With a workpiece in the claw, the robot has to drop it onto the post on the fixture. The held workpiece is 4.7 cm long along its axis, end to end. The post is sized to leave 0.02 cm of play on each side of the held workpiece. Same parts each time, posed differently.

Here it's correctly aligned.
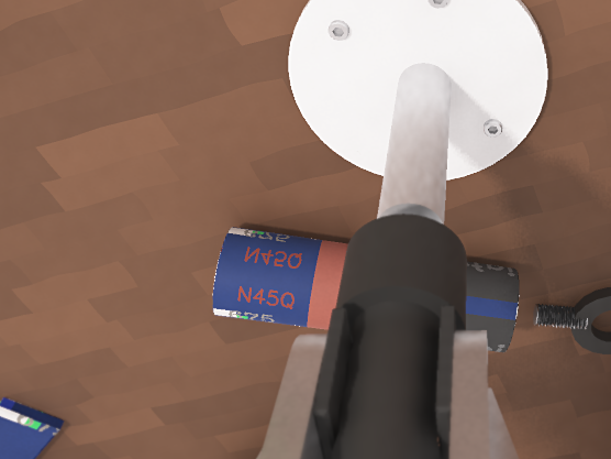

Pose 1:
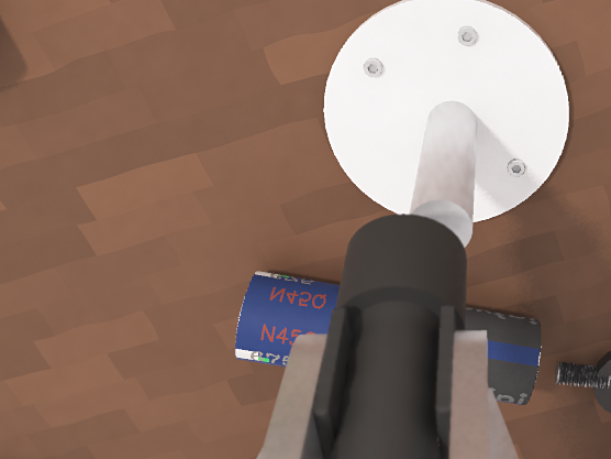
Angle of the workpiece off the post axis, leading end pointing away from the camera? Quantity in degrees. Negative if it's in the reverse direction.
-11
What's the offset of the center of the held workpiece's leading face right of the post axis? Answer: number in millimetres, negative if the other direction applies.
-4.7
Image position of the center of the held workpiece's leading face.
(406, 258)
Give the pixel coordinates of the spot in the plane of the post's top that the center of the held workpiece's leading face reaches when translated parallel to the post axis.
(412, 226)
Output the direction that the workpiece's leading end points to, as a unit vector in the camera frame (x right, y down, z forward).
[-0.03, -0.60, 0.80]
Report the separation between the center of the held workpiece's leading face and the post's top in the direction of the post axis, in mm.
10.4 mm

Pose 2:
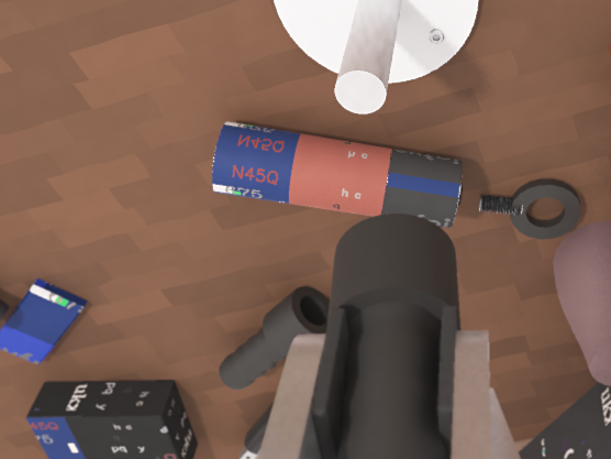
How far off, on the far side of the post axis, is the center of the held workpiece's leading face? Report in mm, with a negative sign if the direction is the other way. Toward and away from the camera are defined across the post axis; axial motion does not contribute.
-8.8
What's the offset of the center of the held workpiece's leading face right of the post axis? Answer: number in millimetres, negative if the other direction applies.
11.5
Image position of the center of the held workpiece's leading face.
(395, 257)
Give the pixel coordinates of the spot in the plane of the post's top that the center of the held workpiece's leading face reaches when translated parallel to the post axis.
(418, 68)
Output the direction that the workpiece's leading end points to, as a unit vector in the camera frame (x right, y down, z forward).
[-0.10, -0.61, 0.78]
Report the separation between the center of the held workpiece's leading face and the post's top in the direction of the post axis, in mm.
59.8 mm

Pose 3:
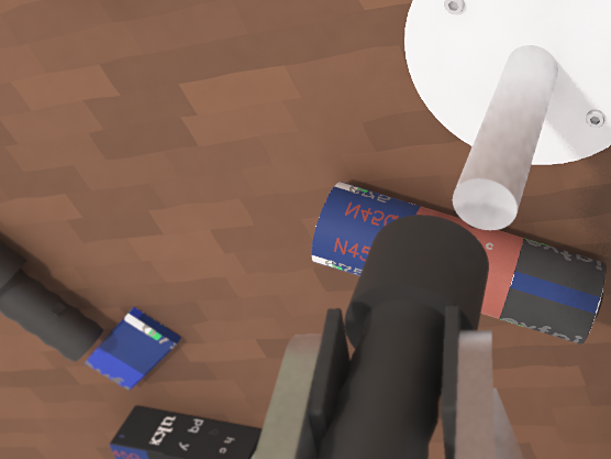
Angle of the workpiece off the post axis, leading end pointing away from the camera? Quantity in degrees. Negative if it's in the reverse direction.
3
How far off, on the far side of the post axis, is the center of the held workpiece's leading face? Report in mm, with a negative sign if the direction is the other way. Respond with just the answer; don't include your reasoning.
4.0
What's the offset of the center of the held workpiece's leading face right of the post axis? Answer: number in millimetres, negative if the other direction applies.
-5.2
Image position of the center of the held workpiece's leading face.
(430, 260)
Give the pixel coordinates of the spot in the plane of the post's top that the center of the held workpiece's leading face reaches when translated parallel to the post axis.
(450, 210)
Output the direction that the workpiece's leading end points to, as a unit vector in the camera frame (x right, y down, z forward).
[0.11, -0.58, 0.81]
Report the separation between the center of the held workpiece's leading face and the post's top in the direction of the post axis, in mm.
12.7 mm

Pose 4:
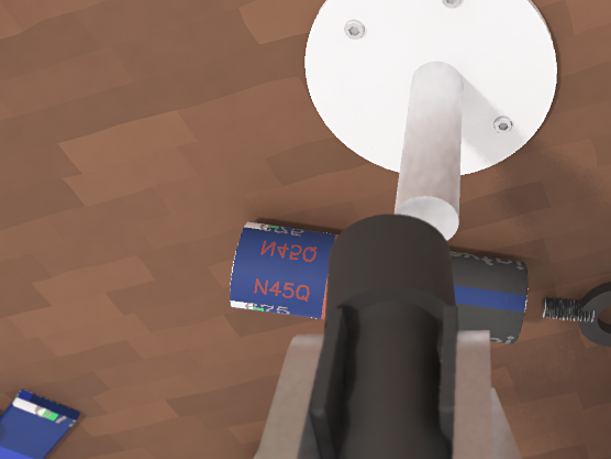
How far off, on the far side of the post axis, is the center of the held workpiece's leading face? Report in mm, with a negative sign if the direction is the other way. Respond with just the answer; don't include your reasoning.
-1.6
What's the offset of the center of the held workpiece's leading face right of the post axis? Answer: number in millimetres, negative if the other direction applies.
-5.2
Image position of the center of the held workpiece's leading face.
(390, 258)
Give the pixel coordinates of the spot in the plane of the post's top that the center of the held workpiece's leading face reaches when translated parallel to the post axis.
(396, 211)
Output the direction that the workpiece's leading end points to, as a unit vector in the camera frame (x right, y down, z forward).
[-0.13, -0.61, 0.78]
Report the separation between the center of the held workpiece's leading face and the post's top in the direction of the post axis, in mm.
11.7 mm

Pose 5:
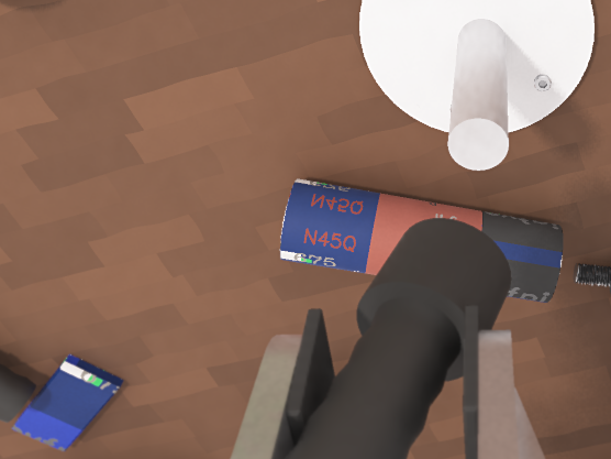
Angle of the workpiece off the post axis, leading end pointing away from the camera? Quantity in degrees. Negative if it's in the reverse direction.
-1
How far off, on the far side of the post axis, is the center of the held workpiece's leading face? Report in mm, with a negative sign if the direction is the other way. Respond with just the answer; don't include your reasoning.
5.8
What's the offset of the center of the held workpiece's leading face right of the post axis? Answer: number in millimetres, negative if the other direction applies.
-3.0
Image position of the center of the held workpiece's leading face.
(454, 265)
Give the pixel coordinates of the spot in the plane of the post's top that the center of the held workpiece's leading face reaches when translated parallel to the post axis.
(460, 170)
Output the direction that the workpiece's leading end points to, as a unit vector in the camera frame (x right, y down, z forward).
[0.28, -0.53, 0.80]
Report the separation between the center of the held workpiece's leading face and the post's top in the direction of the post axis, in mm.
28.2 mm

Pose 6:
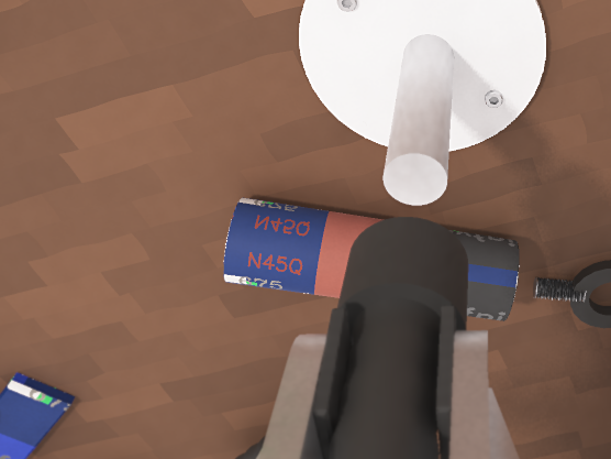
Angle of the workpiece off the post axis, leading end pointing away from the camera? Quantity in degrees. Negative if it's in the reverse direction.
2
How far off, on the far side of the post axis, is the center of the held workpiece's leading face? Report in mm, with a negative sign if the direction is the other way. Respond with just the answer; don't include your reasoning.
3.8
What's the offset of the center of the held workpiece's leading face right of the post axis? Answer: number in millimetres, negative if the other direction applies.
0.4
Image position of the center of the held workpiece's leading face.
(409, 263)
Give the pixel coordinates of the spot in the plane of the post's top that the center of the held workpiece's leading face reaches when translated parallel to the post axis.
(416, 197)
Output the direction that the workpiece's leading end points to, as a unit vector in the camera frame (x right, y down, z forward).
[-0.02, -0.55, 0.84]
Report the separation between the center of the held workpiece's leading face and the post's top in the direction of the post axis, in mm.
17.8 mm
